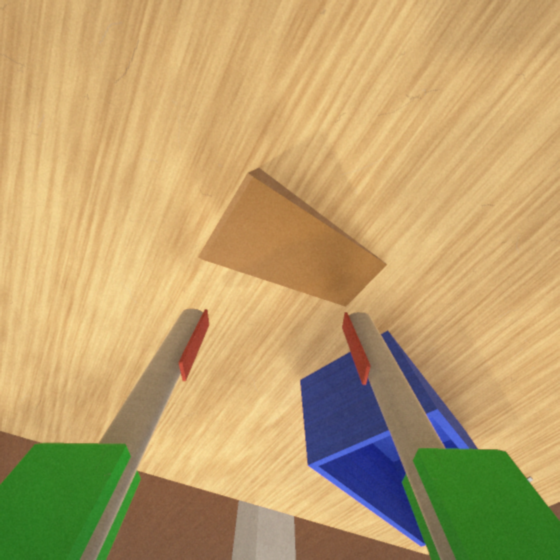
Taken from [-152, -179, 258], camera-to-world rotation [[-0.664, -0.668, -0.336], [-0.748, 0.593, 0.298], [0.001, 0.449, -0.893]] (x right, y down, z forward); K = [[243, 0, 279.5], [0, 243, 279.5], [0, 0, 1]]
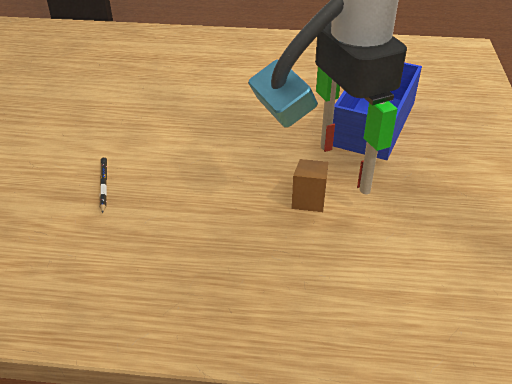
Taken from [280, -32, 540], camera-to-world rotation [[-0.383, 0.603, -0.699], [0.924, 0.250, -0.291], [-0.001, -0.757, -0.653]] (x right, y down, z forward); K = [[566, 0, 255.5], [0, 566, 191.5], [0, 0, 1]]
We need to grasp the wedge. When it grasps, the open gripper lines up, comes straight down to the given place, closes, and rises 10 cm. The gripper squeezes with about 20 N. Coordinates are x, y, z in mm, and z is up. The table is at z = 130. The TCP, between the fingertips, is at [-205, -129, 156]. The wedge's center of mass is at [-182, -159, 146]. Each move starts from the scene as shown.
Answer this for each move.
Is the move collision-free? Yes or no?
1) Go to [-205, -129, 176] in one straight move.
Yes
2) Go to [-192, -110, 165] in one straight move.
Yes
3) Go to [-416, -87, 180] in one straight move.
No
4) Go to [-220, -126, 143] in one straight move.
Yes
